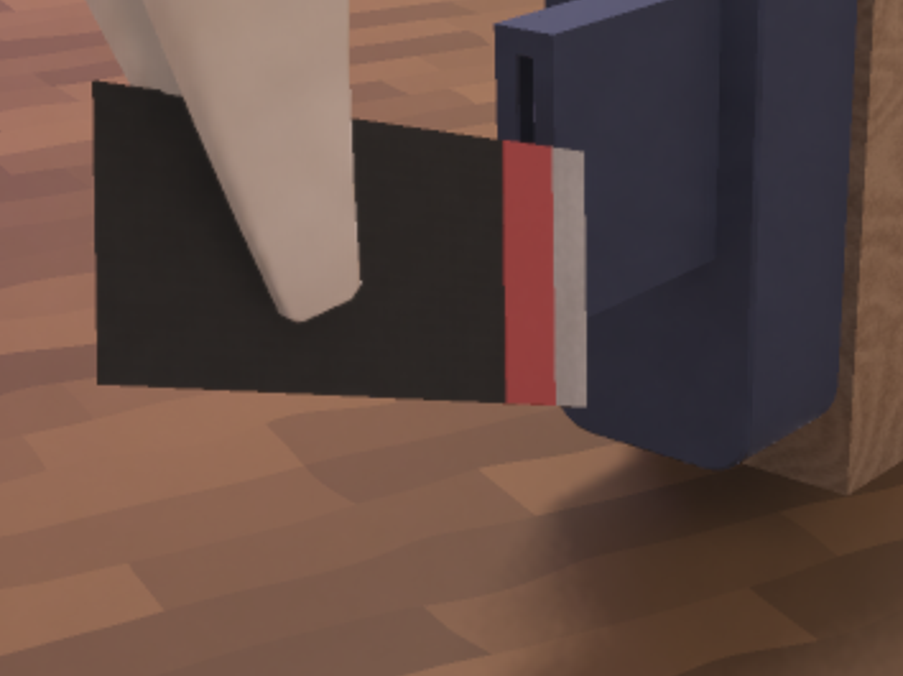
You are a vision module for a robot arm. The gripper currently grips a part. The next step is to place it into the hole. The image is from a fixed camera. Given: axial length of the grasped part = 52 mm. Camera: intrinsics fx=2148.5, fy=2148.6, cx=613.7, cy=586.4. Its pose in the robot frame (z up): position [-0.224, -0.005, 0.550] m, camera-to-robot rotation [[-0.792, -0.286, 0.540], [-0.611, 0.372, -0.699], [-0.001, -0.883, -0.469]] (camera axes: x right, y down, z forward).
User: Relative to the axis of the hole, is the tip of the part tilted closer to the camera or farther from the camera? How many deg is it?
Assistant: Closer, 5°

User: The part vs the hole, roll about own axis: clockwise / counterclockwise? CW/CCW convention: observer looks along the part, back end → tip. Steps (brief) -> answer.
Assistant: Across its tip, its midline runs from (581, 156) to (585, 403)
Matched to the hole, that would run from (608, 157) to (559, 398)
So it's rolled about 20° counterclockwise
=> Counterclockwise

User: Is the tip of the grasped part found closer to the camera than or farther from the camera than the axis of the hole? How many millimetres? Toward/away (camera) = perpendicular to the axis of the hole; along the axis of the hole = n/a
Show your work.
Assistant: Tip at (583, 279), hole at (526, 181)
Gap along the axis ≈ 12.9 mm
Pushed straight in, it lands at (661, 245)
Its miss has a component of 102.2 px closer to the camera
Scale that way ≈ 7.15 px/mm
Offset = 102.2 / 7.15 = 14.3 mm
=> Closer, 14.3 mm

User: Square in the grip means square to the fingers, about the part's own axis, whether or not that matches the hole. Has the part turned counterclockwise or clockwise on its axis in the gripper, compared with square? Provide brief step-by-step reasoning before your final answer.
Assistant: Across its tip, its midline runs from (581, 156) to (585, 403)
Square in the fingers, that would run from (608, 157) to (559, 398)
So it's rolled about 19° counterclockwise
=> Counterclockwise

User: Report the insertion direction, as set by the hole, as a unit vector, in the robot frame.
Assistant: [0.00, -1.00, 0.00]

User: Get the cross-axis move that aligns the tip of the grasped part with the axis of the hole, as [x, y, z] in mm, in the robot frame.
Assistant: [18.0, 0.0, 3.4]

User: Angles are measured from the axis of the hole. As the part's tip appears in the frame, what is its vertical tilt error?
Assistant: Tip tilted down

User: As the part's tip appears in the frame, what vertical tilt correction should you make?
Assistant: Tip tilted up

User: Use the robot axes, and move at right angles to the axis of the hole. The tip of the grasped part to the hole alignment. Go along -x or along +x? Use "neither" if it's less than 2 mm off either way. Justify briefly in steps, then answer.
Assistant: Move down in the image ≈ -11.4 mm, along [-0.47, 0.00, -0.88]
Move farther from the camera ≈ 14.3 mm, along [0.88, 0.00, -0.47]
x: -11.4 × -0.47 + 14.3 × 0.88 = 17.9 mm
=> +x

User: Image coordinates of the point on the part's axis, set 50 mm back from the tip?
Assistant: (122, 235)

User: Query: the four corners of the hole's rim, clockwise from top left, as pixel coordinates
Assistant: (516, 56), (530, 59), (535, 299), (522, 296)

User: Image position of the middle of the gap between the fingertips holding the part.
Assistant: (300, 298)

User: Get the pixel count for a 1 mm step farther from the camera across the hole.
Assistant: 6.9

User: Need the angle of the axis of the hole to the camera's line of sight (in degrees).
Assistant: 43°

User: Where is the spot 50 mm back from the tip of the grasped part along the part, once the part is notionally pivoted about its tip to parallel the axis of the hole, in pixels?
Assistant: (205, 445)
